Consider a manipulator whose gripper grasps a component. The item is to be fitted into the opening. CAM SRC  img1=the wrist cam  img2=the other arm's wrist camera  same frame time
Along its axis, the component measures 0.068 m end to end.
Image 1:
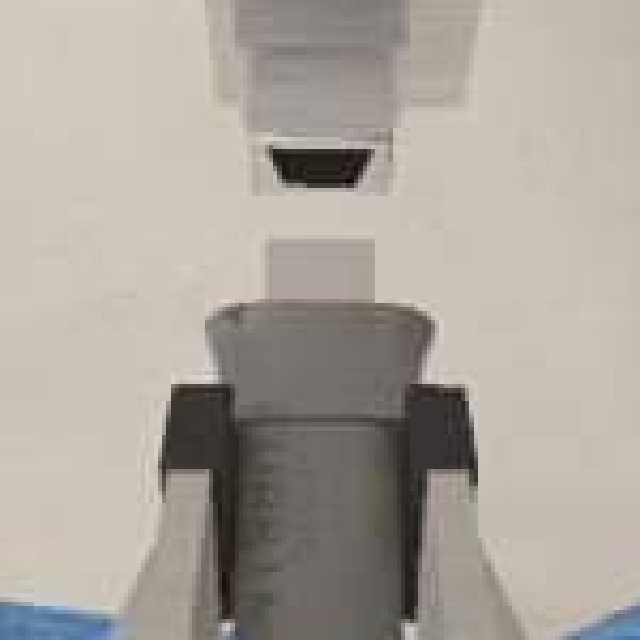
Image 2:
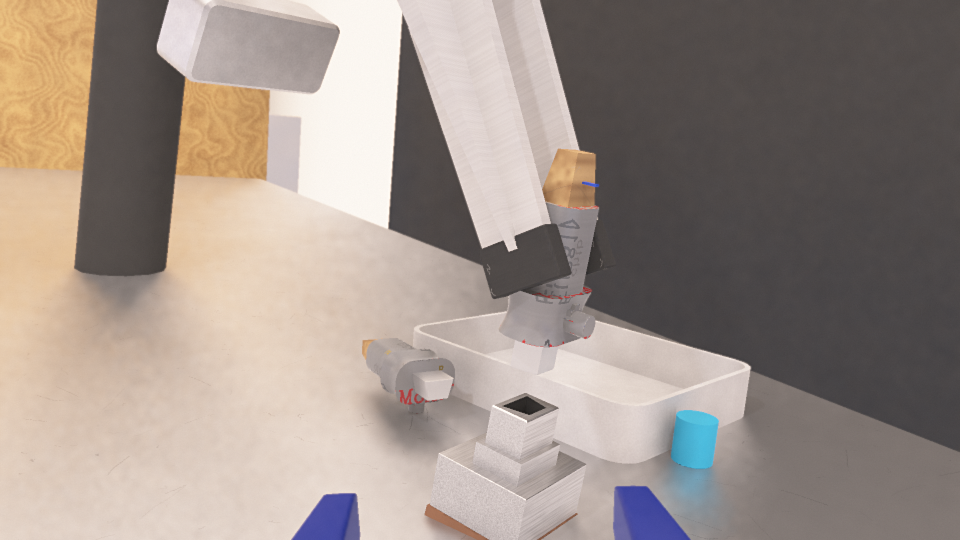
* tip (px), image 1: (320, 254)
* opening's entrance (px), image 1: (320, 168)
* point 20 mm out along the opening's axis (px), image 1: (319, 302)
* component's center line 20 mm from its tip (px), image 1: (319, 396)
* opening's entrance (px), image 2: (526, 406)
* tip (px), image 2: (533, 367)
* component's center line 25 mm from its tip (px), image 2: (548, 291)
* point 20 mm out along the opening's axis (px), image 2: (538, 347)
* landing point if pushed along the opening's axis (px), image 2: (526, 406)
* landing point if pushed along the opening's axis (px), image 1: (320, 168)
